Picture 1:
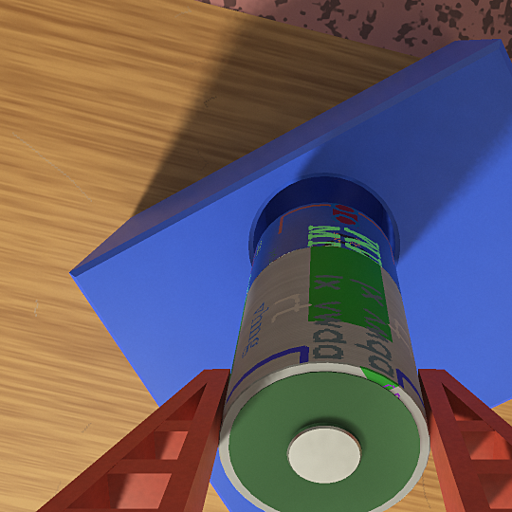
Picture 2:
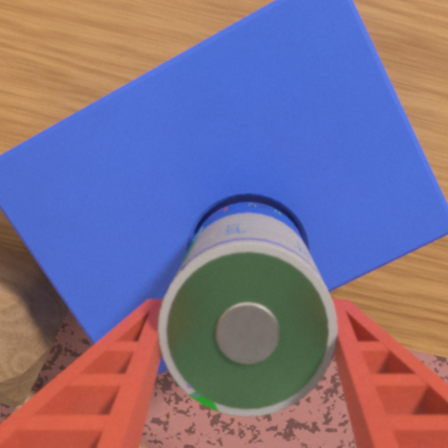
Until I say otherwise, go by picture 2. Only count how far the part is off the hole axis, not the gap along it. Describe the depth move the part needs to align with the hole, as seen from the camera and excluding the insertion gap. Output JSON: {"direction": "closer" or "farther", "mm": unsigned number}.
{"direction": "farther", "mm": 1.9}
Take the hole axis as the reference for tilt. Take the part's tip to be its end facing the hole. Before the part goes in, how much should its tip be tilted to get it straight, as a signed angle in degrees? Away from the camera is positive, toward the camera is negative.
-10°
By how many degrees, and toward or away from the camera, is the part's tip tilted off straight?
10 degrees, away from the camera.
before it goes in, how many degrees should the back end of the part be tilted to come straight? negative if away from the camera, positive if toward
-10°
